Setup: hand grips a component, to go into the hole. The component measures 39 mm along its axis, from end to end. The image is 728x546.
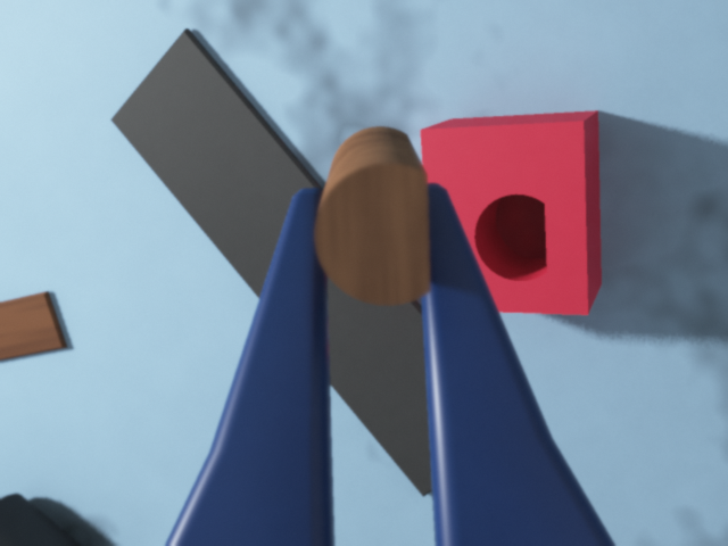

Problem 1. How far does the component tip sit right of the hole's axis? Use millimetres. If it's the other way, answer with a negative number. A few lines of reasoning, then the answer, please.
Tip at (379, 176), hole at (518, 238)
Gap along the axis ≈ 38.1 mm
Pushed straight in, it lands at (453, 143)
Its miss has a component of 67.7 px left
Scale that way ≈ 5.52 px/mm
Offset = 67.7 / 5.52 = 12.3 mm
Answer: -12.3

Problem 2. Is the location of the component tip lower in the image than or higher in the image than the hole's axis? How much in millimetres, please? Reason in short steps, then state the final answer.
Tip at (379, 176), hole at (518, 238)
Gap along the axis ≈ 38.1 mm
Pushed straight in, it lands at (453, 143)
Its miss has a component of 90.3 px up in the image
Scale that way ≈ 5.55 px/mm
Offset = 90.3 / 5.55 = 16.3 mm
Answer: Higher, 16.3 mm

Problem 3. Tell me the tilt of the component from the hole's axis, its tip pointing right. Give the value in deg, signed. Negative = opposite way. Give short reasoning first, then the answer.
Tip at (379, 176)
30 mm back along its center line: (385, 217)
If it were straight, that would be at (284, 220)
The difference has a component of 93.9 px right
At about 8.64 px/mm, that's 93.9 / 8.64 = 10.9 mm
Its rear end leans asin(10.9 / 30) = 21° that way, so its tip points left
Answer: -21
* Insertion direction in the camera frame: [0.36, -0.25, 0.90]
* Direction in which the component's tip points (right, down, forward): [0.00, -0.25, 0.97]
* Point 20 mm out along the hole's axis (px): (492, 266)
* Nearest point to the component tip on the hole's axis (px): (462, 298)
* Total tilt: 21 degrees
